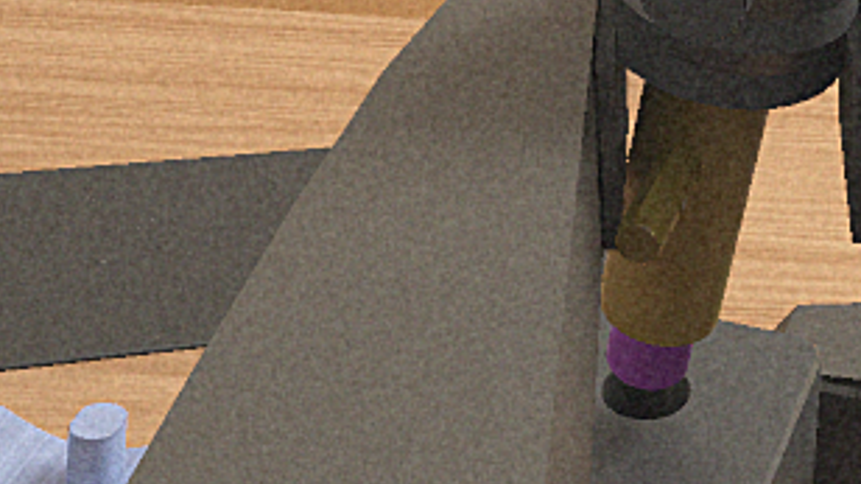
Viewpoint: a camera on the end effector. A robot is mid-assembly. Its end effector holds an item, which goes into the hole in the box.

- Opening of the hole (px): (645, 389)
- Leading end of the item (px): (646, 361)
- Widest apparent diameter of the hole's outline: 89 px
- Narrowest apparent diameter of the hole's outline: 57 px
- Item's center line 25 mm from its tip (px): (718, 43)
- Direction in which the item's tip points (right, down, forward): [-0.19, 0.87, 0.45]
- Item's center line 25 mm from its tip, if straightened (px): (656, 22)
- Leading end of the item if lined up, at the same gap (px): (646, 349)
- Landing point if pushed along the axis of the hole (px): (645, 402)
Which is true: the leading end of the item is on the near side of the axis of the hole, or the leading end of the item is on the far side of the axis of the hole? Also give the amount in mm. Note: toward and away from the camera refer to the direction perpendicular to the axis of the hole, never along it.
Near side, 1.2 mm
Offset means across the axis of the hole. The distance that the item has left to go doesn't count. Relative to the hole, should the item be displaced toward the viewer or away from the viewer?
Away from the viewer
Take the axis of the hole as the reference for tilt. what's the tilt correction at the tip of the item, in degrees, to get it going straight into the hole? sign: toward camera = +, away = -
+4°
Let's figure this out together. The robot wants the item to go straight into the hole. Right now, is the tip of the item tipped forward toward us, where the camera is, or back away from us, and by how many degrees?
Back away from us, 4 degrees.
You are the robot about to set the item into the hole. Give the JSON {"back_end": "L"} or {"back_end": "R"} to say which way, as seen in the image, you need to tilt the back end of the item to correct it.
{"back_end": "L"}
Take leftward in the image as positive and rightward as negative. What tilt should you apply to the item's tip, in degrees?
-9°
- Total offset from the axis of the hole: 1.2 mm
